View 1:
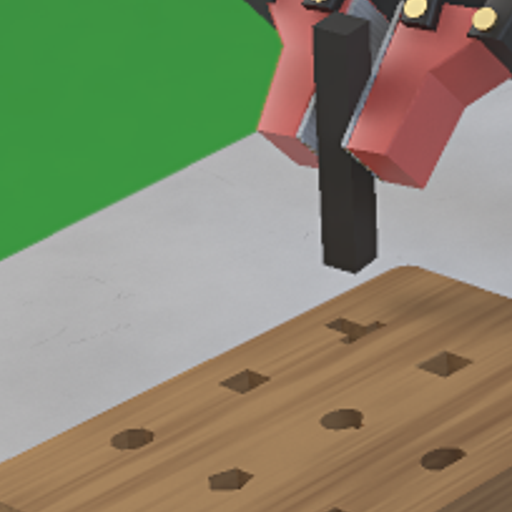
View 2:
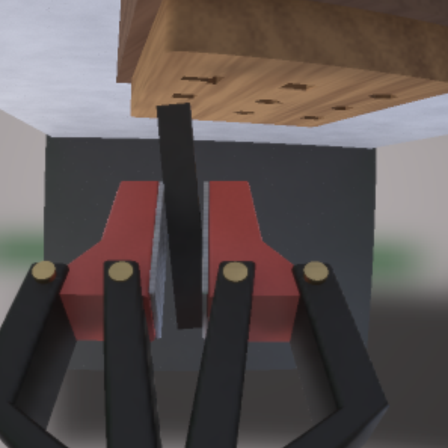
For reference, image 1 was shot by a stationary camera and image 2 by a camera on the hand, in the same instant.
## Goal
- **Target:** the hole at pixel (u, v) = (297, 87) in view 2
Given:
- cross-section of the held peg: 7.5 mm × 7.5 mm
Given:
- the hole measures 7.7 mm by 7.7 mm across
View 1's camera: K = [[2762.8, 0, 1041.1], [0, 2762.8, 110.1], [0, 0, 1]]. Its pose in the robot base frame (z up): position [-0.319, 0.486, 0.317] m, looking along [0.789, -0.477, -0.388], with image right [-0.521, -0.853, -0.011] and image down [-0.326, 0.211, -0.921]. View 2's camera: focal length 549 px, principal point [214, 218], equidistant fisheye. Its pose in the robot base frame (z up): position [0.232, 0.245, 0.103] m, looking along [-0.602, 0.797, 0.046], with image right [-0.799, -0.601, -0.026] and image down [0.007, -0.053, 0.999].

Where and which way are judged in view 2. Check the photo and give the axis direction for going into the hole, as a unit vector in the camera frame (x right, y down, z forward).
[0.03, -1.00, -0.05]
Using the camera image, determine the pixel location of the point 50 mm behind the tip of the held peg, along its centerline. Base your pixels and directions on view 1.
[341, 29]
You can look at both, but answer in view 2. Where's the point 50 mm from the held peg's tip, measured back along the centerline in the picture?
[193, 318]
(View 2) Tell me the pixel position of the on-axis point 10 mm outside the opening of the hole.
[297, 124]
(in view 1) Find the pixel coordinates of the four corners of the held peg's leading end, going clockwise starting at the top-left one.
[322, 264], [345, 247], [378, 257], [355, 274]
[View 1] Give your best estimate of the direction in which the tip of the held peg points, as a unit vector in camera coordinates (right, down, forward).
[-0.08, 0.89, 0.46]
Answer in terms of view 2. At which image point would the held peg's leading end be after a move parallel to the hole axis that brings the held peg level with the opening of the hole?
[175, 69]
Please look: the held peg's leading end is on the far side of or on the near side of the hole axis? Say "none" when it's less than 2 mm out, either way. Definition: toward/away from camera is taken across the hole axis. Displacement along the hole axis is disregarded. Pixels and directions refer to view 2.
Near side
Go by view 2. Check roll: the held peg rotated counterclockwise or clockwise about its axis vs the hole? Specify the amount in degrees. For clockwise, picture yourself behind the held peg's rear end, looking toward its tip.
Counterclockwise, 13°
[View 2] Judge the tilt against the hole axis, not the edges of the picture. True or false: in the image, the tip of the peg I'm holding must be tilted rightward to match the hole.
True
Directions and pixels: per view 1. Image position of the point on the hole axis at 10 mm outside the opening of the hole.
[440, 315]
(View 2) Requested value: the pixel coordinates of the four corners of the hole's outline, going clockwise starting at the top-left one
[279, 88], [289, 83], [317, 86], [305, 90]
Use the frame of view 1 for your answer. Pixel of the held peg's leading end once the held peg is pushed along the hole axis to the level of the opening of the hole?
[355, 300]
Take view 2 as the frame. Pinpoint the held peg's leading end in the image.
[174, 106]
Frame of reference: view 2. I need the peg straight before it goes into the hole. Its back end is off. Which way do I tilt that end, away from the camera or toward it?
Toward the camera.
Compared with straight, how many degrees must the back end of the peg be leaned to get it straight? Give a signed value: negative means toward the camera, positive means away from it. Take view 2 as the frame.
-3°
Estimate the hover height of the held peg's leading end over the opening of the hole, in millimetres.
8.6 mm
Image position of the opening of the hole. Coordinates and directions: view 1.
[445, 363]
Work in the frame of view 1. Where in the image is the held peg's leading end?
[350, 261]
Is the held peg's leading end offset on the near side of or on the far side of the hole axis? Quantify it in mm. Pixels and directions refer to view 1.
Far side, 31.3 mm
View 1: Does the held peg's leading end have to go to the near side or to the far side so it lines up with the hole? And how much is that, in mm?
Near side, 31.3 mm
